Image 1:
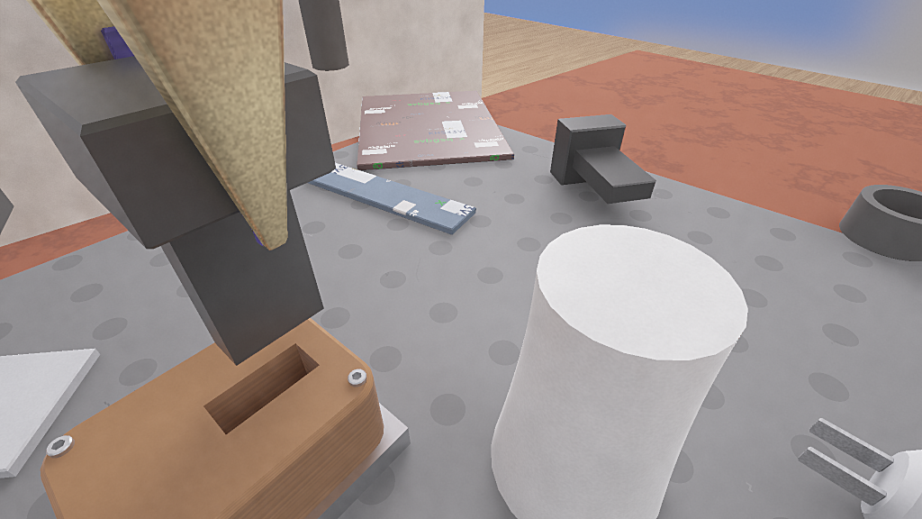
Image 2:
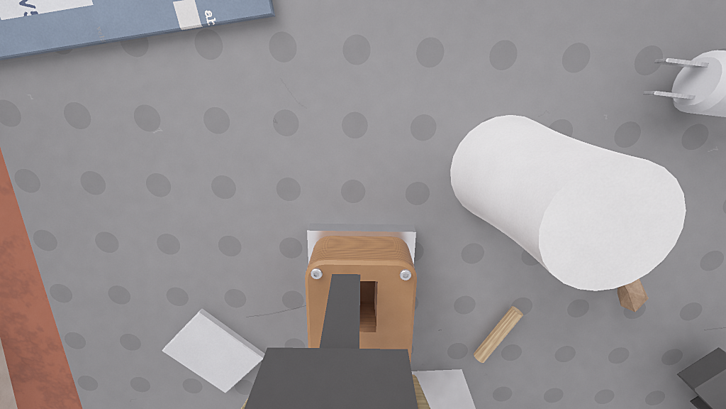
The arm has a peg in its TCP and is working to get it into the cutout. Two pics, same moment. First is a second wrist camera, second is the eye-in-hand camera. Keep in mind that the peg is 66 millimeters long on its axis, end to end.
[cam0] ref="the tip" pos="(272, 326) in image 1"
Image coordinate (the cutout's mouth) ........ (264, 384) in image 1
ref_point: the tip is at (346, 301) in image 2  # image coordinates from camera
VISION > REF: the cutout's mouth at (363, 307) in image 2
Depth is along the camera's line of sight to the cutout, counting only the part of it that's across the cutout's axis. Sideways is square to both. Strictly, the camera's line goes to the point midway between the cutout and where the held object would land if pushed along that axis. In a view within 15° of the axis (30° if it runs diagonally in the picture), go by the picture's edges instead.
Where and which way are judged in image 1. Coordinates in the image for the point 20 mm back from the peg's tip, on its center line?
(249, 271)

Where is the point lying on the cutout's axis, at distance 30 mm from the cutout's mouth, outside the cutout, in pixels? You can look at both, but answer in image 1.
(224, 305)

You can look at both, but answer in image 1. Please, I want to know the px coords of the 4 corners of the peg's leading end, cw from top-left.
(219, 344), (301, 294), (321, 310), (238, 364)

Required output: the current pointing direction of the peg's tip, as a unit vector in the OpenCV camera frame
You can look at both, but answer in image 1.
[0.00, 0.78, 0.63]

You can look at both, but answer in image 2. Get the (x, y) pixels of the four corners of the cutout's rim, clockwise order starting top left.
(350, 281), (377, 281), (376, 332), (350, 331)

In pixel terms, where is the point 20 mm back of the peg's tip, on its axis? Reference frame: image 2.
(343, 334)

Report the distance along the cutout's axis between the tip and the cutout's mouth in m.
0.0094 m

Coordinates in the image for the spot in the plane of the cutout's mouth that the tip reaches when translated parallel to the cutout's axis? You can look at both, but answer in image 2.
(347, 288)

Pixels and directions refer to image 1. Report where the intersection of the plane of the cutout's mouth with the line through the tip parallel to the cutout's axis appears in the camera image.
(281, 348)

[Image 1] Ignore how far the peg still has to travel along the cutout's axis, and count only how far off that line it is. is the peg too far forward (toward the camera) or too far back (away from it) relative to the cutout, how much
too far back, 9.4 mm

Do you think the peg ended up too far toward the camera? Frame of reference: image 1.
No
